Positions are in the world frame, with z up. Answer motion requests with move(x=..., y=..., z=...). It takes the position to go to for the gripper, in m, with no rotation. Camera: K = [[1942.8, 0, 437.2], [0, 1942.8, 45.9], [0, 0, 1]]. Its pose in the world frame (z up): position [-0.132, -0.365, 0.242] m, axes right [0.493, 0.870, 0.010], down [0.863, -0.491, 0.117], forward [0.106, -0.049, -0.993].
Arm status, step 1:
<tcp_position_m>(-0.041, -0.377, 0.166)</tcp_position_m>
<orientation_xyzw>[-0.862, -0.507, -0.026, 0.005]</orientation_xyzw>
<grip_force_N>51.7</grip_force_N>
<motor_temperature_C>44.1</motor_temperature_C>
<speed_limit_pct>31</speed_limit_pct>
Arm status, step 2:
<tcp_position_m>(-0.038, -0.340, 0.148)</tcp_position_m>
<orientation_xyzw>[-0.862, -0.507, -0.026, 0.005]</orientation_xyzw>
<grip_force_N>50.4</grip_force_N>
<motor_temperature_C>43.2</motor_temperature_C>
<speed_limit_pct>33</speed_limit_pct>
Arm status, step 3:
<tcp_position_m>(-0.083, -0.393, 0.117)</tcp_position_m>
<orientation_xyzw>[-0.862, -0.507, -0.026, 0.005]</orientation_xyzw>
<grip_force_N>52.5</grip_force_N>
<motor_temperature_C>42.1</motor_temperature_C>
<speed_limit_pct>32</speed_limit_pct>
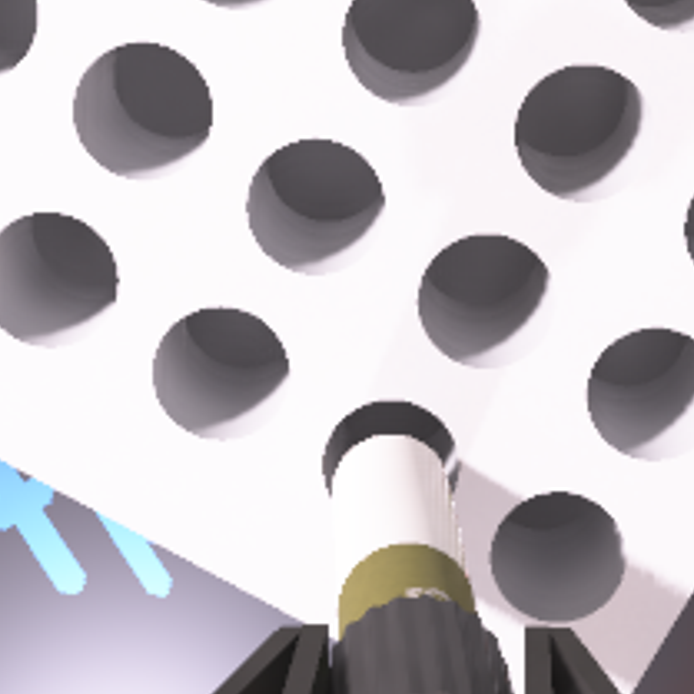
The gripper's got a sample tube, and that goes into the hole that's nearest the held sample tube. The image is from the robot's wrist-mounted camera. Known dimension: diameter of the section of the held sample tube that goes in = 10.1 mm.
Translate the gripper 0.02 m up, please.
move(x=-0.083, y=-0.393, z=0.137)

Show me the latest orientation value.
[-0.862, -0.507, -0.026, 0.005]

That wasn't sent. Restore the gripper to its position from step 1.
move(x=-0.041, y=-0.377, z=0.166)
